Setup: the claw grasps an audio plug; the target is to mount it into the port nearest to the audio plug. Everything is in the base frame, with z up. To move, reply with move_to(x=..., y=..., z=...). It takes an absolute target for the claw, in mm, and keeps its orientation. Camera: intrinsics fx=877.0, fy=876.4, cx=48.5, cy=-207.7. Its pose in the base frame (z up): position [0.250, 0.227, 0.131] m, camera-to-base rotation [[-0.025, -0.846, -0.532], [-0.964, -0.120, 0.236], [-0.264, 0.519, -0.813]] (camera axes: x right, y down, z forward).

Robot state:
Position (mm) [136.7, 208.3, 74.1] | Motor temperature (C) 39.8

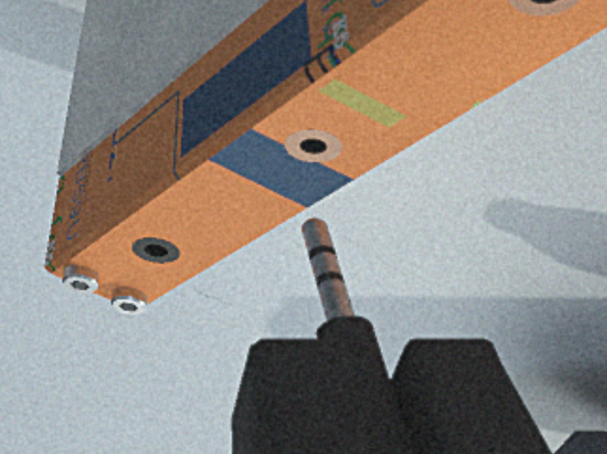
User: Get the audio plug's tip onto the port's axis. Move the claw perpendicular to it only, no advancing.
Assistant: move_to(x=135.3, y=207.2, z=73.9)
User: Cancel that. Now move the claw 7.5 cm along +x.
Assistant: move_to(x=211.7, y=208.3, z=74.1)
